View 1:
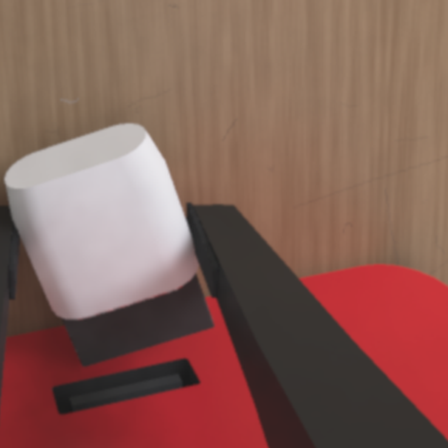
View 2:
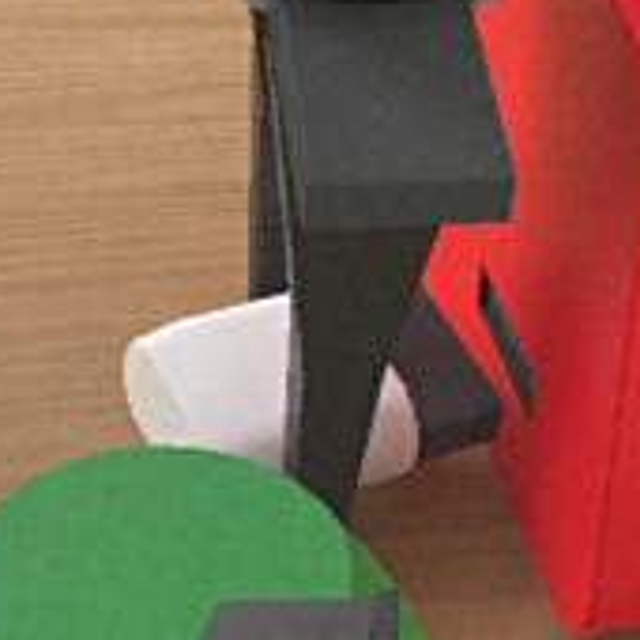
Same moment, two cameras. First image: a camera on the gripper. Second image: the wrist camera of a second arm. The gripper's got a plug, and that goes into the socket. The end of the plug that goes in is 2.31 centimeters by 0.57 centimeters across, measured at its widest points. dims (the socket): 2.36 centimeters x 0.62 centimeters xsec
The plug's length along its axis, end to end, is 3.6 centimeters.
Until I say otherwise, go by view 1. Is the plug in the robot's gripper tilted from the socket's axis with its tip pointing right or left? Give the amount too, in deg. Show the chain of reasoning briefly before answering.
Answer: Tip at (146, 336)
30 mm back along its center line: (88, 188)
If it were straight, that would be at (136, 172)
The difference has a component of 49.4 px left
At about 6.34 px/mm, that's 49.4 / 6.34 = 7.8 mm
Its rear end leans asin(7.8 / 30) = 15° that way, so its tip points right
Answer: 15° right

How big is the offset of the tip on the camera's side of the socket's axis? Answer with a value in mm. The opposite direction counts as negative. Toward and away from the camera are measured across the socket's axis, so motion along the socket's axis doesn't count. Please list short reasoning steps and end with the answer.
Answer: View 1: tip at (146, 336), socket at (125, 385)
View 2: tip at (454, 352), socket at (505, 340)
Let g be the gap along the axis, d the offset away from view 1's camera, and s the offset to the right in view 1
s ≈ 3.8 mm
In view 1 it looks 7.2 mm out along the axis: 0.75 g + 0.67 d - 0.01 s = 7.2
In view 2 it looks 6.0 mm out along the axis: 0.96 g + 0.21 d + 0.17 s = 6.0
Solving: g = 4.3 mm, d = 6.0 mm
Answer: -6.0

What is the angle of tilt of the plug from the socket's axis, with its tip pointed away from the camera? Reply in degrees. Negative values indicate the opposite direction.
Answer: 5

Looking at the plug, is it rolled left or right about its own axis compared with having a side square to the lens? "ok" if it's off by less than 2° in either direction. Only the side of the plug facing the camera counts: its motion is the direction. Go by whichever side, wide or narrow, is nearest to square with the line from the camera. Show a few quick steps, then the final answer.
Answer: Across its tip, its midline runs from (81, 355) to (211, 316)
Square to the camera, that would run from (82, 362) to (208, 309)
So it's rolled about 8° left
Answer: Left

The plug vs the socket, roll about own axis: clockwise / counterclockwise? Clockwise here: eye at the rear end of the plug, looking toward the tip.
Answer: Clockwise

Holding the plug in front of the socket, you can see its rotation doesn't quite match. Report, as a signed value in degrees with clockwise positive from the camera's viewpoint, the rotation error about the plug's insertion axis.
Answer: +11 degrees
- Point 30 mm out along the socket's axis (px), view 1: (114, 217)
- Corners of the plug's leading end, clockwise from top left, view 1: (80, 343), (207, 304), (215, 328), (82, 369)
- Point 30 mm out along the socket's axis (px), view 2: (244, 363)
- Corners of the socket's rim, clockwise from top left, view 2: (481, 259), (536, 379), (531, 426), (476, 304)
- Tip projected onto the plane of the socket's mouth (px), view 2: (489, 349)
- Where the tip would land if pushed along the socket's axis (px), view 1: (147, 357)

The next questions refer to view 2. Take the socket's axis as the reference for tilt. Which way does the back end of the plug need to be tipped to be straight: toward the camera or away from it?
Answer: The back end needs to be tipped away from the camera.

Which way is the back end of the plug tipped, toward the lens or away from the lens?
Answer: Toward the lens

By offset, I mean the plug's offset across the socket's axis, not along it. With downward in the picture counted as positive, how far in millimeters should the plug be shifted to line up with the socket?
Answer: -0.8 mm

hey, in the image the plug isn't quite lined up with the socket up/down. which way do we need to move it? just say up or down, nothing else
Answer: up
